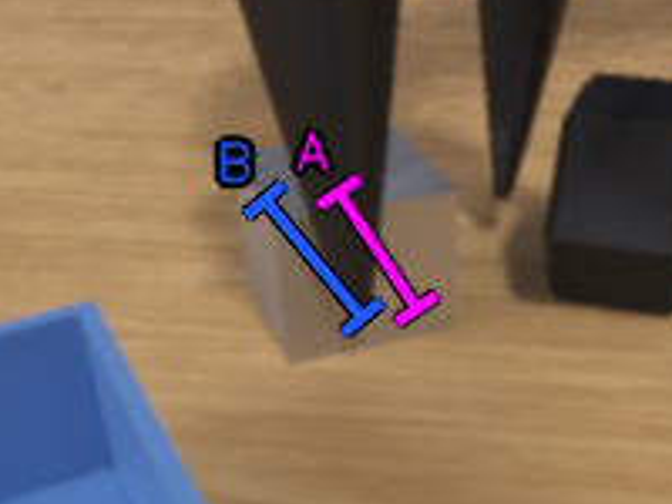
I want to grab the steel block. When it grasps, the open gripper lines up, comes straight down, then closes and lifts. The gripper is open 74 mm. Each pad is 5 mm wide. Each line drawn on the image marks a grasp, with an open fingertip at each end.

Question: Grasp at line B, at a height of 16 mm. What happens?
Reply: It's held firmly, and lifts cleanly.
